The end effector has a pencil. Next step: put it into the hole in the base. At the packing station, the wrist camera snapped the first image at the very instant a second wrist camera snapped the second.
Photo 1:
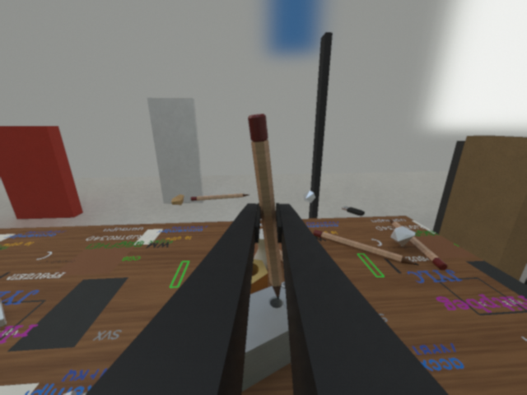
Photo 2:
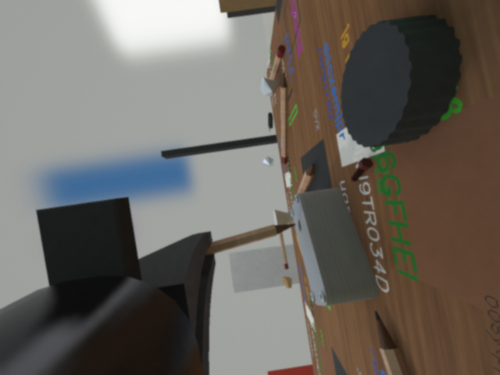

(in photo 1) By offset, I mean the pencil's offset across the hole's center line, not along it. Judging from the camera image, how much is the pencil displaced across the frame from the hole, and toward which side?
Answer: 1.4 mm toward the right
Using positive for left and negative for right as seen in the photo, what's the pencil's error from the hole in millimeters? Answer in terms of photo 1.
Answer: -1.4 mm
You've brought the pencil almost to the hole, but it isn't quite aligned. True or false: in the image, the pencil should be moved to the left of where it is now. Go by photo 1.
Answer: True
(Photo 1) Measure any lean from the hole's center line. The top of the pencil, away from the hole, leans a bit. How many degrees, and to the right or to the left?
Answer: 6° to the left
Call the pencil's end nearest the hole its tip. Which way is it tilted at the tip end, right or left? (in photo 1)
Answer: right
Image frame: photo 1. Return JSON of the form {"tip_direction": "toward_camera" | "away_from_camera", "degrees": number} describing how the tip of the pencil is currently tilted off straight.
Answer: {"tip_direction": "away_from_camera", "degrees": 6}
